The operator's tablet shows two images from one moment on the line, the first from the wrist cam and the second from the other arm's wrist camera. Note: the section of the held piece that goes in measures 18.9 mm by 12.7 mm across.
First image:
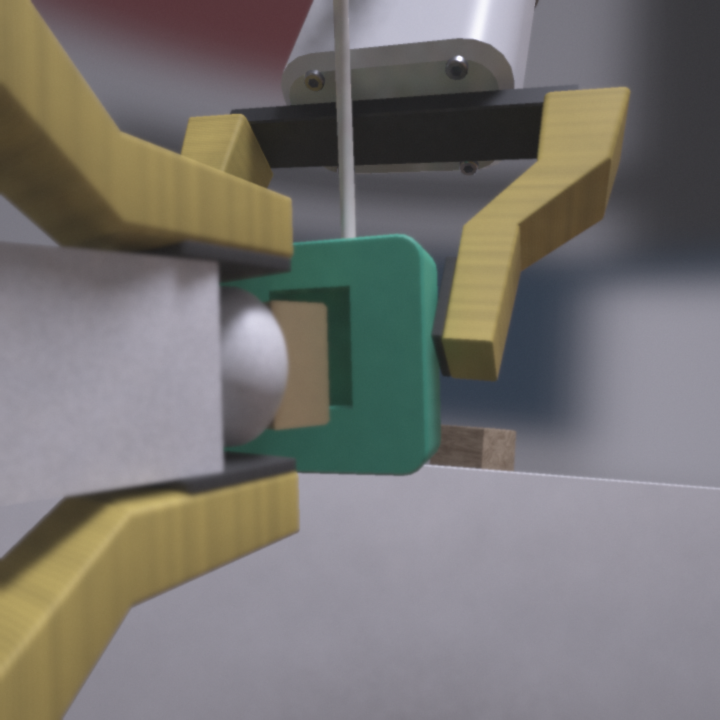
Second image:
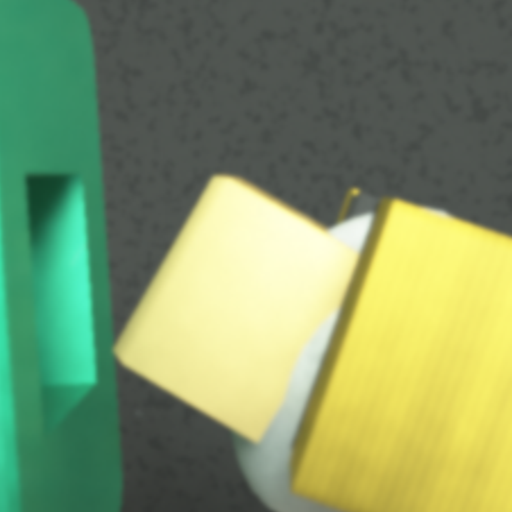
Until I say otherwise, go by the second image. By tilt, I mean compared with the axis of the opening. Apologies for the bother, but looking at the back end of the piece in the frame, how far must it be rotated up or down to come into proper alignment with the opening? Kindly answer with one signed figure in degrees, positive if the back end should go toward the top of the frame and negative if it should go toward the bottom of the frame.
+34°
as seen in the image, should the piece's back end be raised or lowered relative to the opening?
it should be raised.
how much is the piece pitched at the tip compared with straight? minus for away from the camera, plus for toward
+3°
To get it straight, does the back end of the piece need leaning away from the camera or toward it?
Toward the camera
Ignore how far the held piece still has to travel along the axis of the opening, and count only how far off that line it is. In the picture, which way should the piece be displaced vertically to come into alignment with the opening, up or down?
Down
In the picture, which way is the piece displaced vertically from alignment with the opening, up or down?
Up
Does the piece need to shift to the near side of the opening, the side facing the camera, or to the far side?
near
